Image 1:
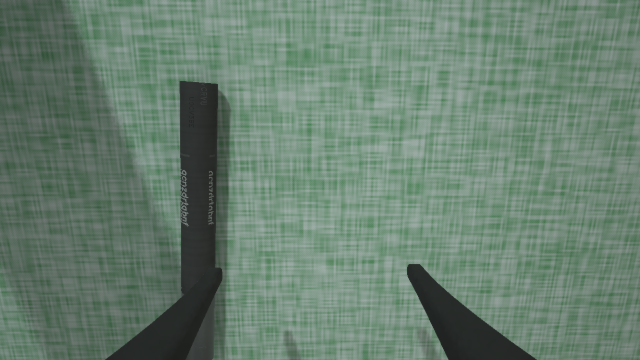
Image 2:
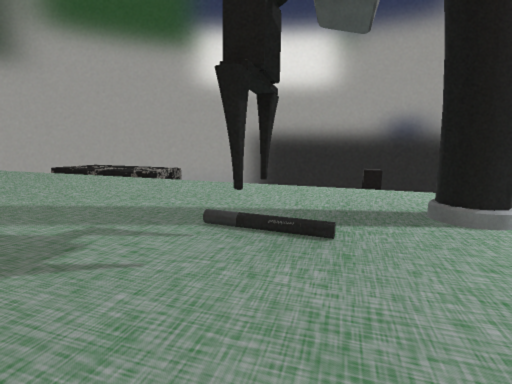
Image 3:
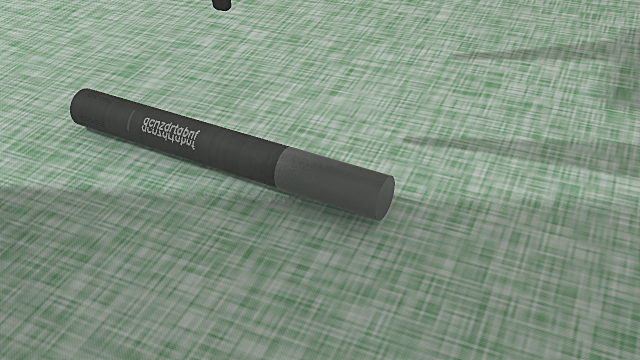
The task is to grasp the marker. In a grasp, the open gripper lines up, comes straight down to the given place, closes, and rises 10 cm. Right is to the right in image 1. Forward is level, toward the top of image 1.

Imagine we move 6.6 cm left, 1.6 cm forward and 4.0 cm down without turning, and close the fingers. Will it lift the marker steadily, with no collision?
No
